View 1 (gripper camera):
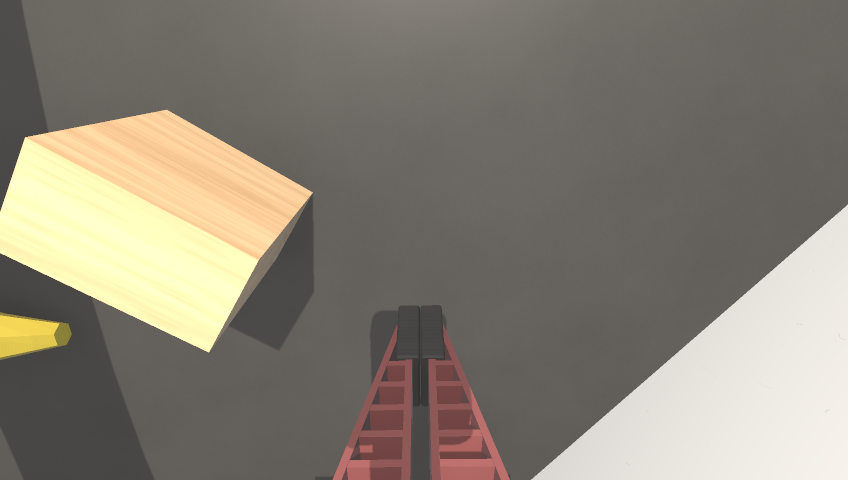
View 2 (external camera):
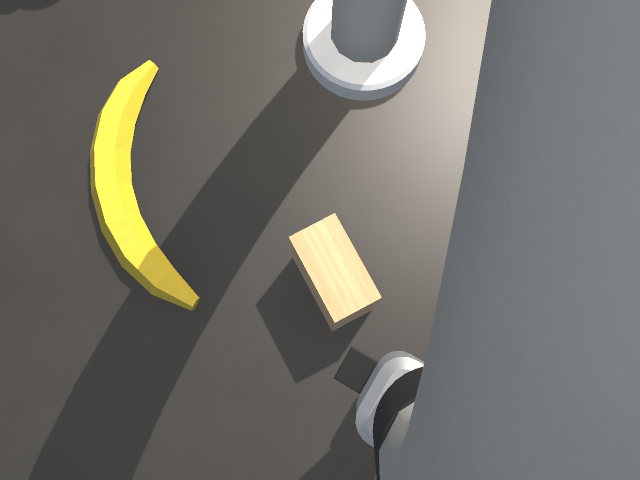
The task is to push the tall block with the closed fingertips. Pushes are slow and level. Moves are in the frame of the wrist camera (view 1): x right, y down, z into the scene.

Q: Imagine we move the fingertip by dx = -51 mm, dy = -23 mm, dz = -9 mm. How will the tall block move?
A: It slides along with almost no turn.

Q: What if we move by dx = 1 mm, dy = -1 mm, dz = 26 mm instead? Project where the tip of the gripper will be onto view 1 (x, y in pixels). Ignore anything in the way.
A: [423, 313]

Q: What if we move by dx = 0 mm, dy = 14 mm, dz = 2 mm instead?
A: [420, 370]

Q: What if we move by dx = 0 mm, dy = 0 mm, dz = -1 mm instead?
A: [420, 329]

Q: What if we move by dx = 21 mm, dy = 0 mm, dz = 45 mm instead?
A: [472, 308]
